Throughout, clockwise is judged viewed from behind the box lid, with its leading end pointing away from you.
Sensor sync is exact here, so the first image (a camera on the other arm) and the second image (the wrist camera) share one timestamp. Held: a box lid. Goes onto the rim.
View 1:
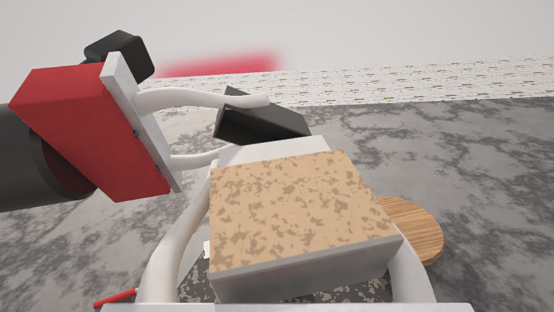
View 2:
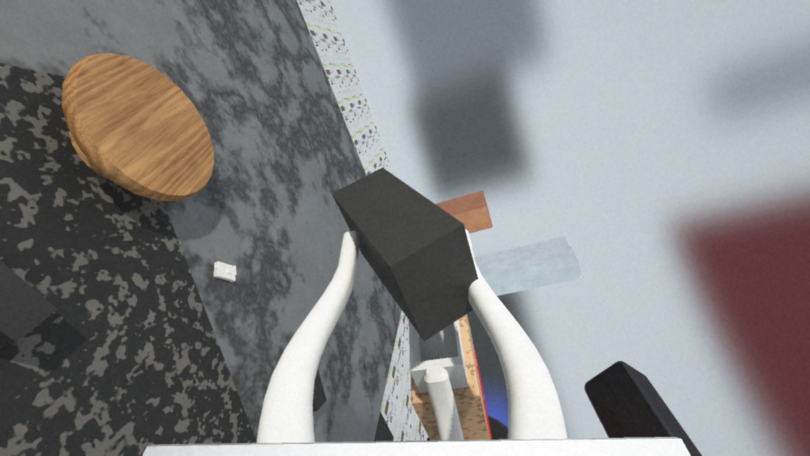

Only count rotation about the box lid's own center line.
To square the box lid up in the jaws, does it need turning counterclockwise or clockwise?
Clockwise
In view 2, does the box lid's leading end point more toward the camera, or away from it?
Away
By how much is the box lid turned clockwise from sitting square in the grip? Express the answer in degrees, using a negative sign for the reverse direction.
-26
